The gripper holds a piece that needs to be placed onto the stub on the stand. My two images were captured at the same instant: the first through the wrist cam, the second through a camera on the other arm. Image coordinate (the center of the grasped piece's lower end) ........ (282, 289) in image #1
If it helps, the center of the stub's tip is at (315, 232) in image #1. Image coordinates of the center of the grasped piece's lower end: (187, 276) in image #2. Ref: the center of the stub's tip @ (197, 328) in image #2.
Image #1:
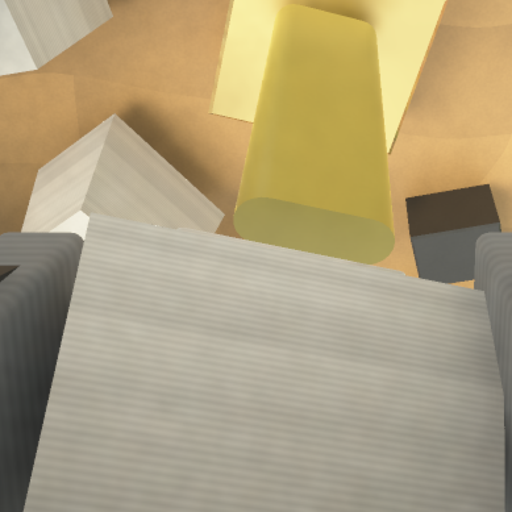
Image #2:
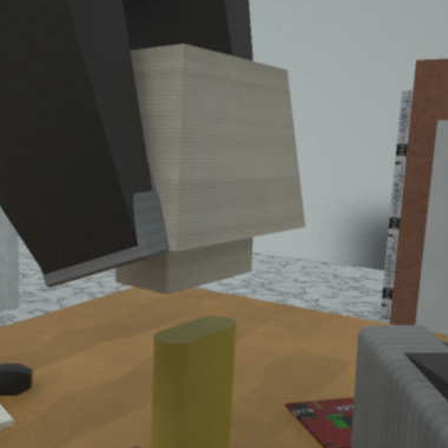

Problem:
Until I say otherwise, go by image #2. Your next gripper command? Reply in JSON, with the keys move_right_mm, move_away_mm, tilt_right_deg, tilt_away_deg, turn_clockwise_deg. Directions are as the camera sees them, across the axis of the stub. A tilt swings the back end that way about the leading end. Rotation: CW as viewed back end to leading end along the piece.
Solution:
{"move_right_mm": 2.3, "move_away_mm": 2.5, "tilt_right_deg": 1, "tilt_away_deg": 0, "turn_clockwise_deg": 0}
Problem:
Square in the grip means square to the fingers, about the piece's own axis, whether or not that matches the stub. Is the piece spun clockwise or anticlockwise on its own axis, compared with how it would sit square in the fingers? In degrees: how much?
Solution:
15° clockwise
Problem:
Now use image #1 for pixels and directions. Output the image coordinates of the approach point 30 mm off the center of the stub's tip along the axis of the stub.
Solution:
(302, 449)
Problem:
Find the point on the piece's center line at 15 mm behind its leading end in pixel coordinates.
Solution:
(269, 402)
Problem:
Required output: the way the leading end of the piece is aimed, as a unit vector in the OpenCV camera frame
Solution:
[0.00, -0.53, 0.85]
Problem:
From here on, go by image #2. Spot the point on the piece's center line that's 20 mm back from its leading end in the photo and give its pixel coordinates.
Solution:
(189, 170)
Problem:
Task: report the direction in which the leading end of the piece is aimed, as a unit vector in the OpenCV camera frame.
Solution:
[-0.03, 0.99, 0.17]
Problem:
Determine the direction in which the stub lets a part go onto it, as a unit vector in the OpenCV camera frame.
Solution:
[-0.04, 0.99, 0.17]
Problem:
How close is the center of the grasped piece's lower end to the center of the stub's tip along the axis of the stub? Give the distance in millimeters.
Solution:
11.0 mm
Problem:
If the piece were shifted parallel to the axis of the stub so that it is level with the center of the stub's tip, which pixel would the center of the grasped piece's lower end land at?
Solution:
(185, 332)
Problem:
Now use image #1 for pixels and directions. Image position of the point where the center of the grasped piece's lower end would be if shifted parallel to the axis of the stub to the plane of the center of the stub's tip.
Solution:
(289, 226)
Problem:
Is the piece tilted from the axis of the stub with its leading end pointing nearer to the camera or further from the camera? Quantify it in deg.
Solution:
1° further
